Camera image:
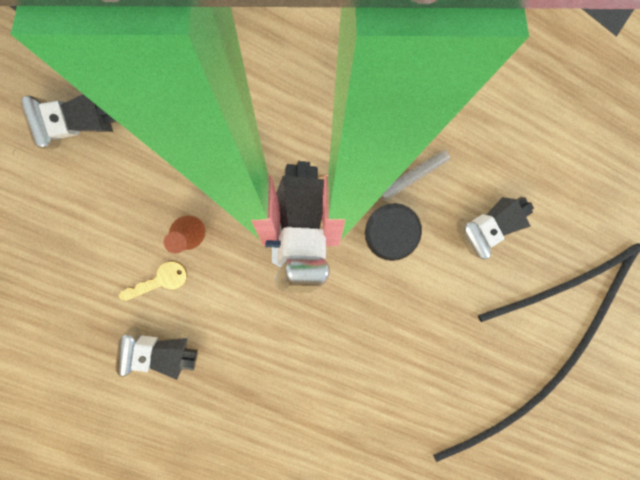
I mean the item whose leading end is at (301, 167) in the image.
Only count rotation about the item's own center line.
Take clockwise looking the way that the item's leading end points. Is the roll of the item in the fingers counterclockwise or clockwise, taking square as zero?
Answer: clockwise
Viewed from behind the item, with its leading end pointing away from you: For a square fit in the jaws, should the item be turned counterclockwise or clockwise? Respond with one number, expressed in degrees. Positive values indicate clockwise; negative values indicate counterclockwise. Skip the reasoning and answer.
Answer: -12
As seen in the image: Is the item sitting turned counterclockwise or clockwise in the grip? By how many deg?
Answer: 12 deg clockwise
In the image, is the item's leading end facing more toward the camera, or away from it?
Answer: away
